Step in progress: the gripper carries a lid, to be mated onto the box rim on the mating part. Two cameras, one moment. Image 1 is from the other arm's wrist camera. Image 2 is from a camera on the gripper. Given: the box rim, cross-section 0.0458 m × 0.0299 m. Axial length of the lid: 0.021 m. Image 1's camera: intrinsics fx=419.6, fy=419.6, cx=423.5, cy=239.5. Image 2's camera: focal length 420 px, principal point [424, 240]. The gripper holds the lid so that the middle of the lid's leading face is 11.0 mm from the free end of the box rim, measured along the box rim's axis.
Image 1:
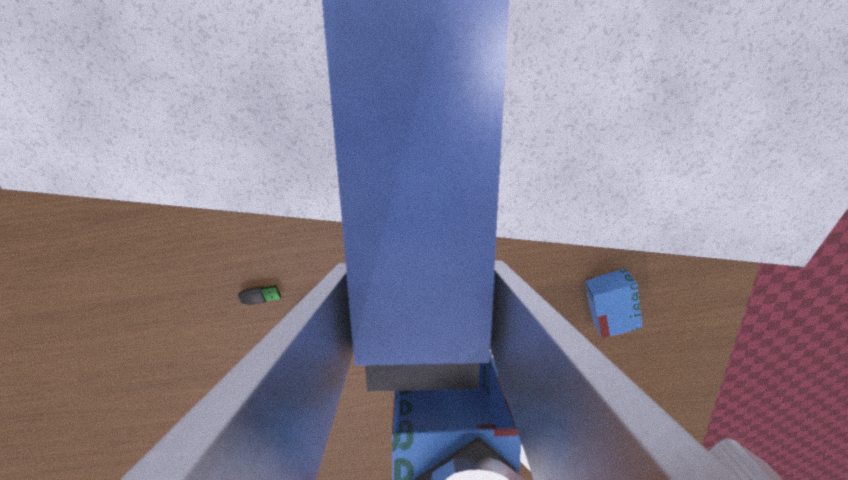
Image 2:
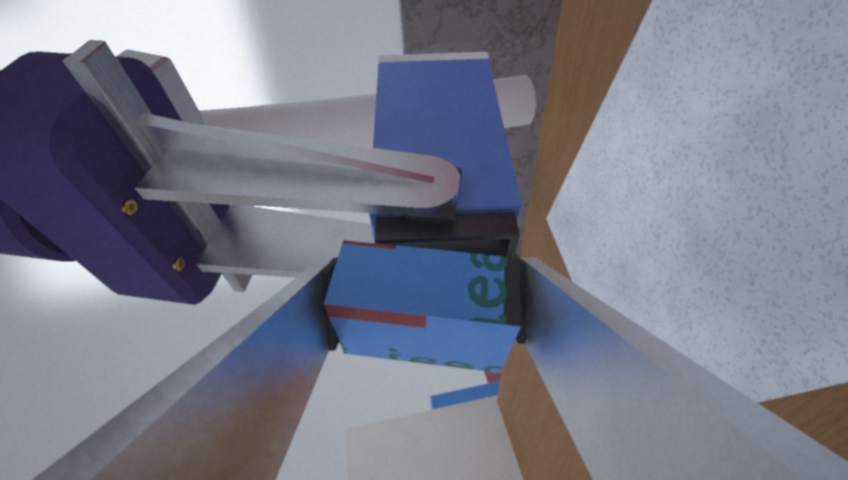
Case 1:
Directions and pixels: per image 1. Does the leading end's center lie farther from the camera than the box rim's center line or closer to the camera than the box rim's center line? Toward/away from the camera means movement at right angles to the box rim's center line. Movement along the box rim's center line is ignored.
Closer
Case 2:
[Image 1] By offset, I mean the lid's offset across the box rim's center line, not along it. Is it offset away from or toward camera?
Toward
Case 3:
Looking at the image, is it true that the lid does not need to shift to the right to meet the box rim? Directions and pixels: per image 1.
Yes
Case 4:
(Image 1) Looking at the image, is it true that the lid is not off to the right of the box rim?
No
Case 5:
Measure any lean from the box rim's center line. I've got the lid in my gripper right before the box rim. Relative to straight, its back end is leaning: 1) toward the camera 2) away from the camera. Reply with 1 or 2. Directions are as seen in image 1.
1
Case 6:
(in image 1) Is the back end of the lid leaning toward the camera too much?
Yes
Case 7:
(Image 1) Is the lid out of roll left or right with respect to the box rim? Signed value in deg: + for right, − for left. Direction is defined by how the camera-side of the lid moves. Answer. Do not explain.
1
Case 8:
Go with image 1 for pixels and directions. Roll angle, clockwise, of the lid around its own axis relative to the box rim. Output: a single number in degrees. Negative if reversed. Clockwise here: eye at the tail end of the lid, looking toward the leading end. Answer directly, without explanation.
1
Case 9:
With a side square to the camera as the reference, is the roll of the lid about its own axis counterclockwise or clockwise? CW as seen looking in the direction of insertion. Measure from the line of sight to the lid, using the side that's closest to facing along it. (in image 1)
Clockwise
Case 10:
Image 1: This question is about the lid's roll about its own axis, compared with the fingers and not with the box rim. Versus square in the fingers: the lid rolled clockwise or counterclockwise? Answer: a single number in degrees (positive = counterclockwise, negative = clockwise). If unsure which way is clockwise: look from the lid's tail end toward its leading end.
-1
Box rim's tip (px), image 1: [421, 339]
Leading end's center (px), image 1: [448, 379]
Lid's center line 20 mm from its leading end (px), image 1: [447, 435]
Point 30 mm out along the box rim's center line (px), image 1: [423, 412]
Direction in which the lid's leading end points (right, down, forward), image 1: [0.00, -0.97, -0.22]
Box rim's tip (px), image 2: [446, 264]
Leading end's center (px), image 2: [429, 279]
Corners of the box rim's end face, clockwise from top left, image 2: [374, 240], [520, 235], [507, 284], [383, 289]
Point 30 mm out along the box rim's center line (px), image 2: [452, 347]
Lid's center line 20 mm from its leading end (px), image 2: [421, 339]
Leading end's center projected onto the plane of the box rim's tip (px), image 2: [428, 251]
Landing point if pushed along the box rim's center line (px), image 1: [448, 350]
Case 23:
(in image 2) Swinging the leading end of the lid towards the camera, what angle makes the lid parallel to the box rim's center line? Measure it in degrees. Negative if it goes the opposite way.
0
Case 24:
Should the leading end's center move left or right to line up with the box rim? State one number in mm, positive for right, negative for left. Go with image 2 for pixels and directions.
5.8
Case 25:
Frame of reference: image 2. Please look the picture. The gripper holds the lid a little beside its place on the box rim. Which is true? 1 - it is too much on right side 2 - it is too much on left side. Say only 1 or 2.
2
